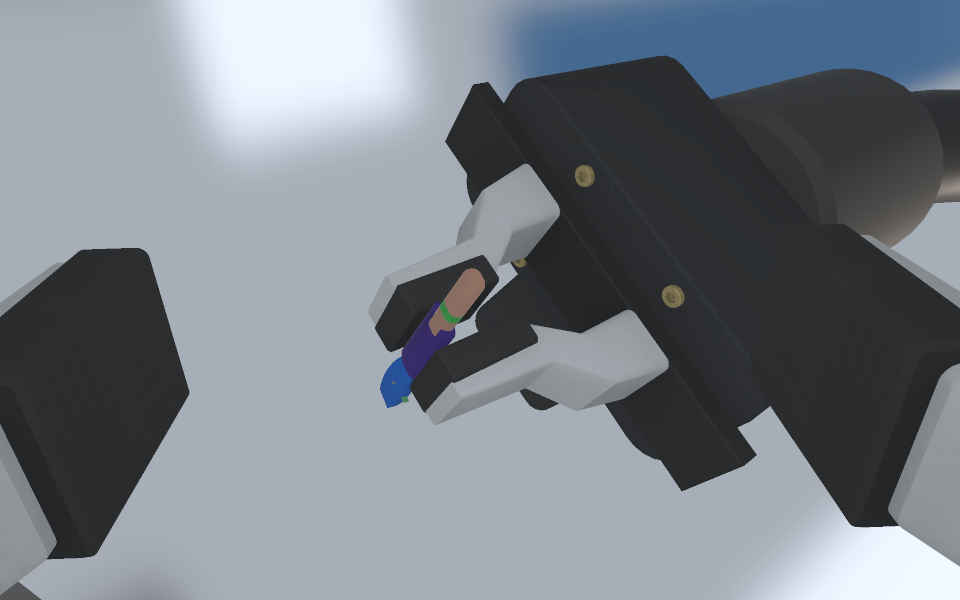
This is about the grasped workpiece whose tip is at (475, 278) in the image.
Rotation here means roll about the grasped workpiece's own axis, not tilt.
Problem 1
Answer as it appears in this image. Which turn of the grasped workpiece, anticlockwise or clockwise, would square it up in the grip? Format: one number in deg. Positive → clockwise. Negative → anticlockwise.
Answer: -10
